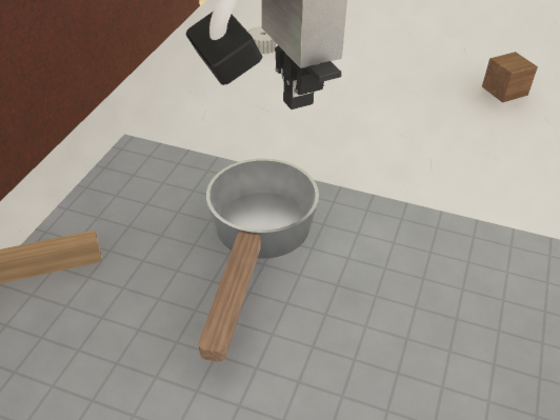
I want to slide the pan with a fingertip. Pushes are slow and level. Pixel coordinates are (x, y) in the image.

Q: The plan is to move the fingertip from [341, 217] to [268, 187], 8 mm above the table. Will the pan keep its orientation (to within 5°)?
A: No.
